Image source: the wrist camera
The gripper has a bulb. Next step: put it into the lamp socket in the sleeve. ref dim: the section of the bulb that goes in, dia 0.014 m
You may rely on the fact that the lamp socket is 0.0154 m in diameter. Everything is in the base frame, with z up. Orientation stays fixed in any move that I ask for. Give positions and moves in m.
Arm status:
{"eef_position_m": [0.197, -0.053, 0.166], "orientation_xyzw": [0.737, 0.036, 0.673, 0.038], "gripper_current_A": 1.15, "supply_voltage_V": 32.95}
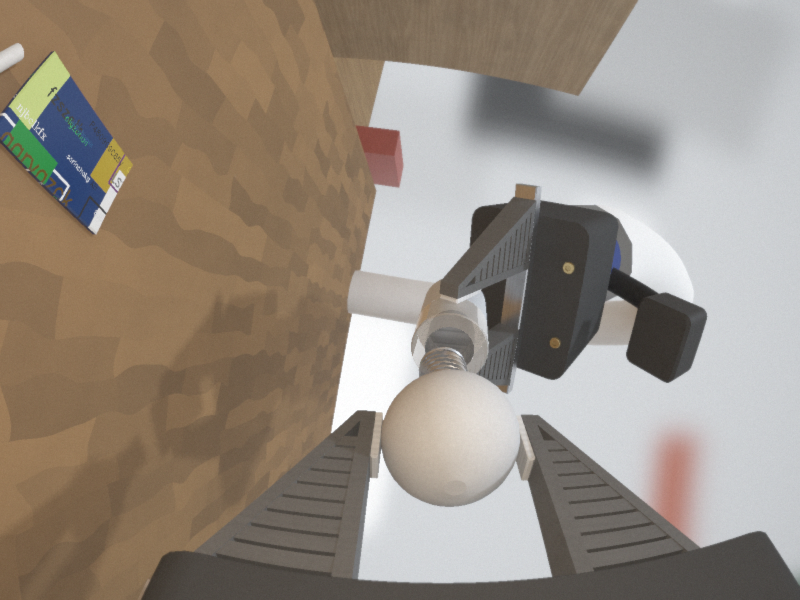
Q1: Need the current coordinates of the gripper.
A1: [0.197, -0.053, 0.166]
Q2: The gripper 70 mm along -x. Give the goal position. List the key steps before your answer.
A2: Now at [0.197, -0.053, 0.166]
Move by [-0.070, 0.000, 0.000]
x: 0.197 - 0.070 = 0.127
y: -0.053 + 0.000 = -0.053
z: 0.166 + 0.000 = 0.166
Answer: [0.127, -0.053, 0.166]
